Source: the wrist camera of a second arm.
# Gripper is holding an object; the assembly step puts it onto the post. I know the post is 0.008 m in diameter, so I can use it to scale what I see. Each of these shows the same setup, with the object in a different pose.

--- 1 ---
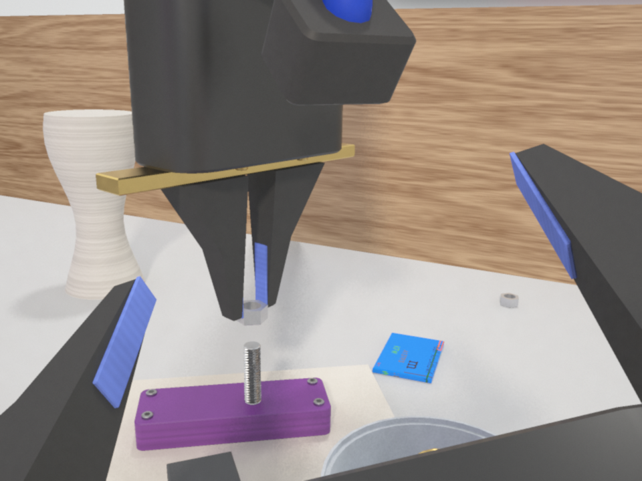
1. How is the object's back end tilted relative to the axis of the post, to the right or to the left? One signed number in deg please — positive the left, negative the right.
0
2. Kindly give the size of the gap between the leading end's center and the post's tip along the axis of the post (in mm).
13

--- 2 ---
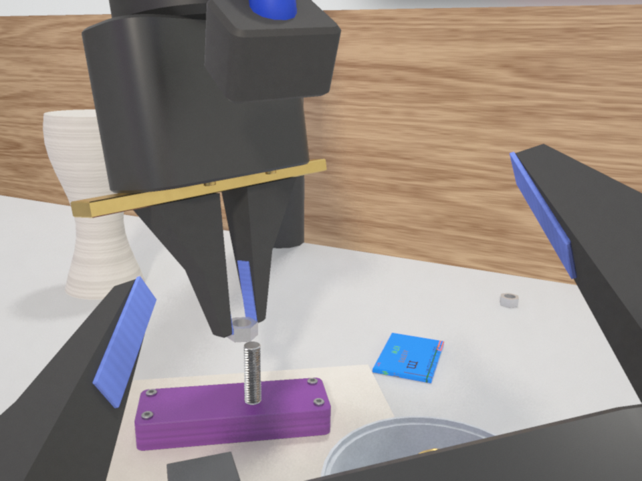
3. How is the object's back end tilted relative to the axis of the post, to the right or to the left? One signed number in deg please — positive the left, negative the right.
0
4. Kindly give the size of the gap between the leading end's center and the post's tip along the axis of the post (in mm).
3

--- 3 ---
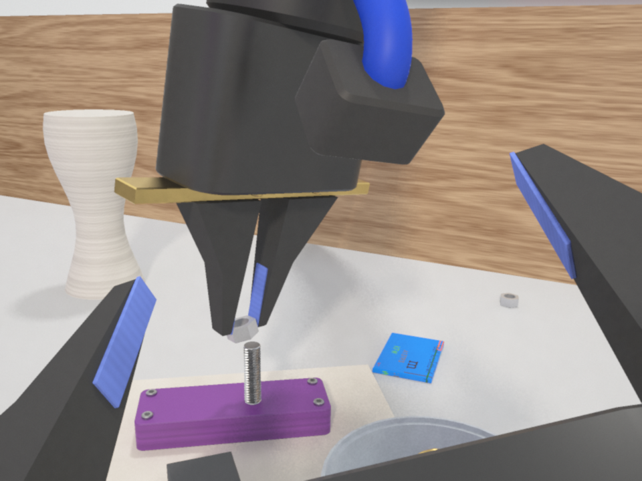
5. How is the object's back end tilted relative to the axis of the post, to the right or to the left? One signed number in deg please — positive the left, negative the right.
14
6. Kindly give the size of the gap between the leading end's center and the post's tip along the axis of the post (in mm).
4

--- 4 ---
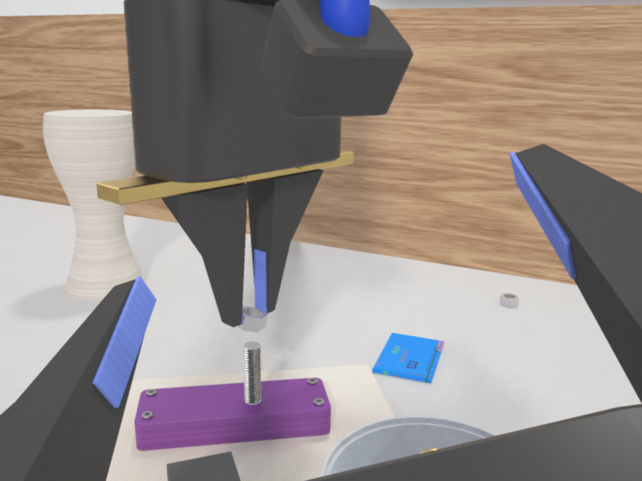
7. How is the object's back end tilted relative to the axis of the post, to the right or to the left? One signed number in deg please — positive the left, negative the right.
-12
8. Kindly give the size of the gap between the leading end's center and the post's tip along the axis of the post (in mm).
9
